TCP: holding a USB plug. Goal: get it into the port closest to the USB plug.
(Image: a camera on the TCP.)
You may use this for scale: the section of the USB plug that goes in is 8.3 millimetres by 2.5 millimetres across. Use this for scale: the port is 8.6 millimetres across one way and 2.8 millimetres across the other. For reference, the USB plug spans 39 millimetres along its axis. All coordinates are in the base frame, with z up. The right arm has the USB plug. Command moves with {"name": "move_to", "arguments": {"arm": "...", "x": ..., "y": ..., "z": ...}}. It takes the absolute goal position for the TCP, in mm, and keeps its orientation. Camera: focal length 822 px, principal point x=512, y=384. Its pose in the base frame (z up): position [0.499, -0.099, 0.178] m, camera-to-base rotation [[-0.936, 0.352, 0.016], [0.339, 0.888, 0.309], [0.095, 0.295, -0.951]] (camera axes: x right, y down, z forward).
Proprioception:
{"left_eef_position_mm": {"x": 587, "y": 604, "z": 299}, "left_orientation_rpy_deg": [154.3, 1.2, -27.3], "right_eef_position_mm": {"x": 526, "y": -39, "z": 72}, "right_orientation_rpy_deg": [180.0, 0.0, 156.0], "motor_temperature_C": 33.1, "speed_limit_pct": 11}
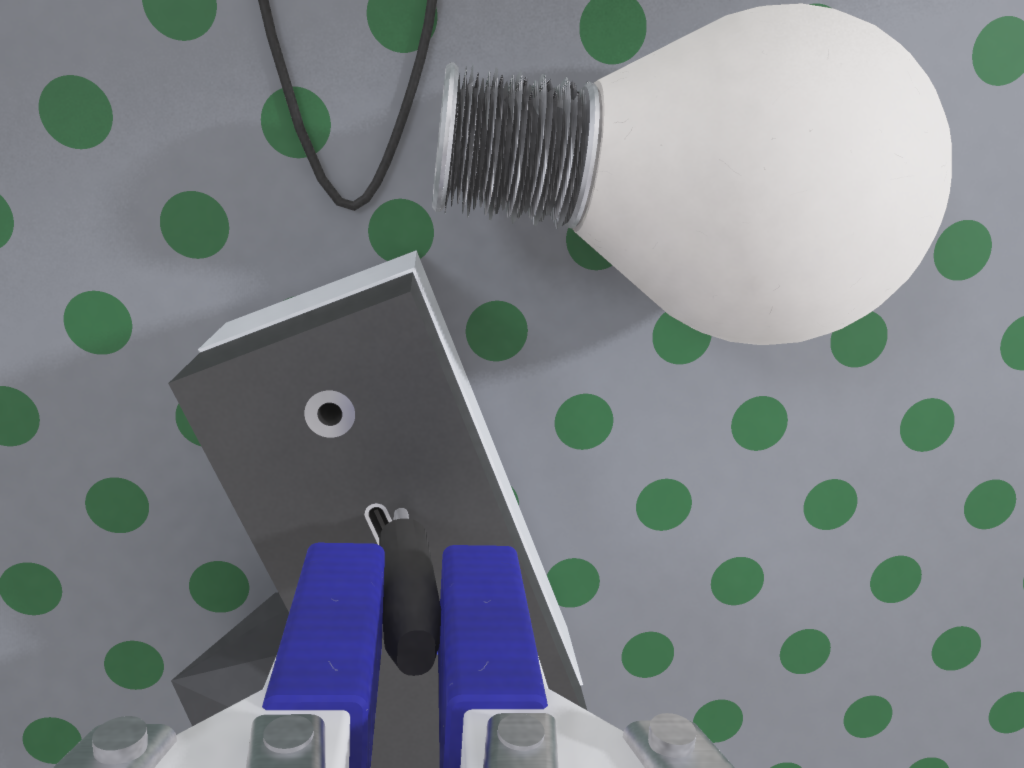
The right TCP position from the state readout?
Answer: {"x": 526, "y": -39, "z": 72}

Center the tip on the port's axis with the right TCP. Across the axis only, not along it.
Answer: {"name": "move_to", "arguments": {"arm": "right", "x": 529, "y": -40, "z": 72}}

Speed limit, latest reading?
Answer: 11%
